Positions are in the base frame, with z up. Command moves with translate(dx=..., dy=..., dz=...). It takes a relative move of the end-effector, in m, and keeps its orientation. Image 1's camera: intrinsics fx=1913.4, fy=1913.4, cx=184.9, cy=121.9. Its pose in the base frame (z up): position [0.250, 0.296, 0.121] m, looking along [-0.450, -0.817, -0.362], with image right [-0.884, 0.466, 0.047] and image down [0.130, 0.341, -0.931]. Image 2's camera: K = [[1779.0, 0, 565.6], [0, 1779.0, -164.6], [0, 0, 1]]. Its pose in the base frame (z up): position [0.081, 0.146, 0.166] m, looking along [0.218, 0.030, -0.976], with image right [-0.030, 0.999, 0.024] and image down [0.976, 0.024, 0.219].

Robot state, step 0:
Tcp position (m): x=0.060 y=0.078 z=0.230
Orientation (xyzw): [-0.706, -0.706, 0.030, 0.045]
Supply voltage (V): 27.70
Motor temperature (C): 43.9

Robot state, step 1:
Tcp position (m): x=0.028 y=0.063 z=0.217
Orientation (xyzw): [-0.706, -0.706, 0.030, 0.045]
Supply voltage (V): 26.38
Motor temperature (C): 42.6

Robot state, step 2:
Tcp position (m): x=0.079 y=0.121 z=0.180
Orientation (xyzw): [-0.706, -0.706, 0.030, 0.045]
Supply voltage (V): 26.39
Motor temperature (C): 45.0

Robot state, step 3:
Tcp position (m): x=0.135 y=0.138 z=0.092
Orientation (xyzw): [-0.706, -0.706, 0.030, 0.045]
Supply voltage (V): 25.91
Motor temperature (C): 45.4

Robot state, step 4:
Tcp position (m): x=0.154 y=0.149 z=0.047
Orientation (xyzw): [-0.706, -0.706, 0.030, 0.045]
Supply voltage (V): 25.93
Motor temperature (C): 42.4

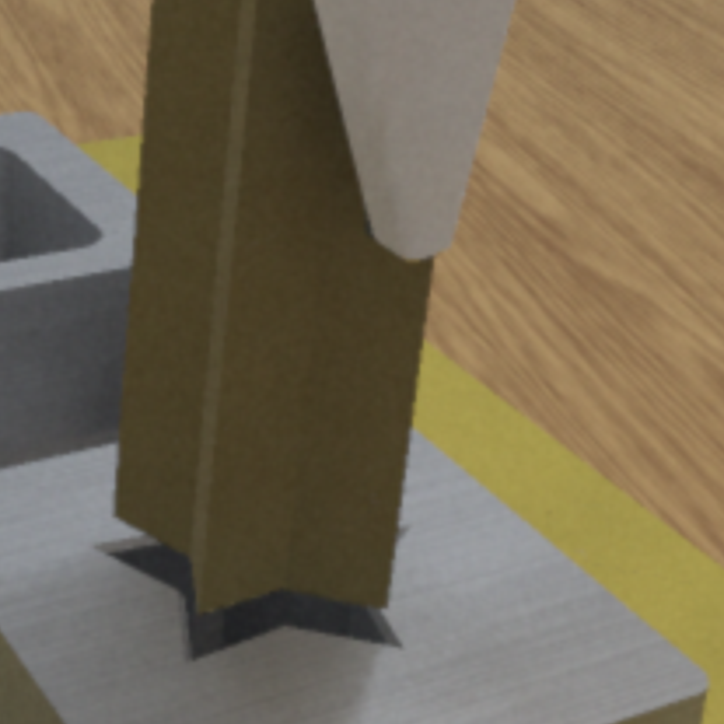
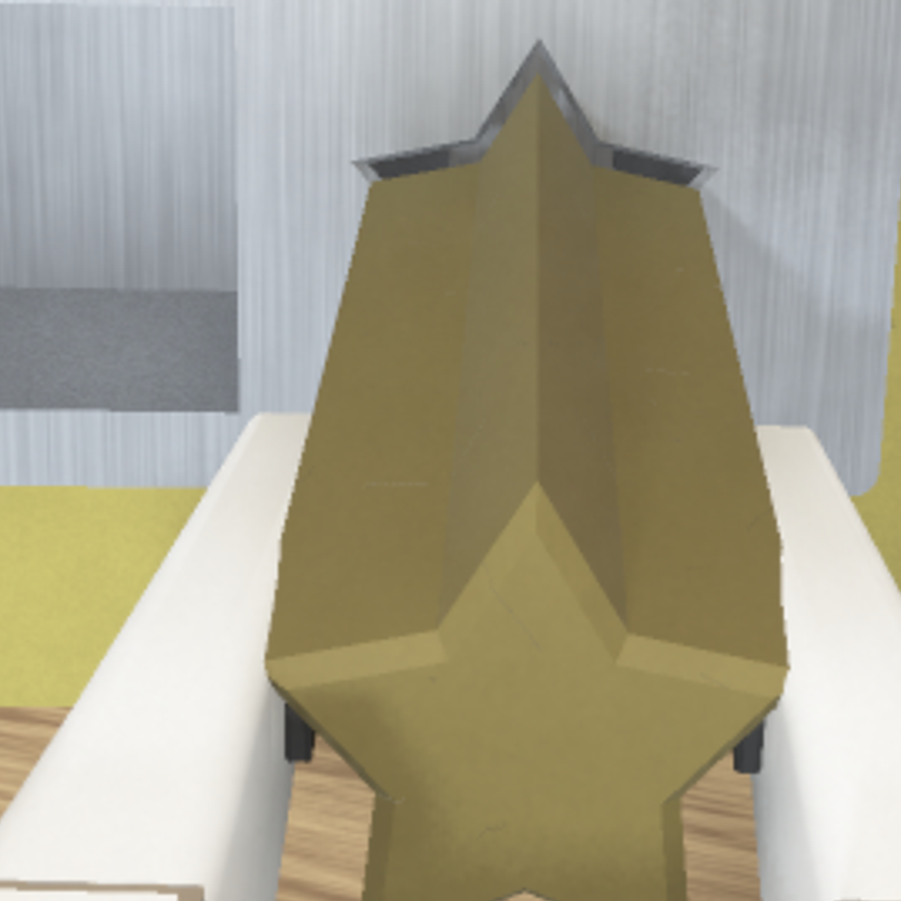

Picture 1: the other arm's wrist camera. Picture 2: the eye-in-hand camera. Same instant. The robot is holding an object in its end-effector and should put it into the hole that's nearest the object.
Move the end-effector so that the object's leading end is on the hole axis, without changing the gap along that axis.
translate(dx=0.000, dy=0.000, dz=0.000)
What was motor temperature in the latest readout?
42.4 C
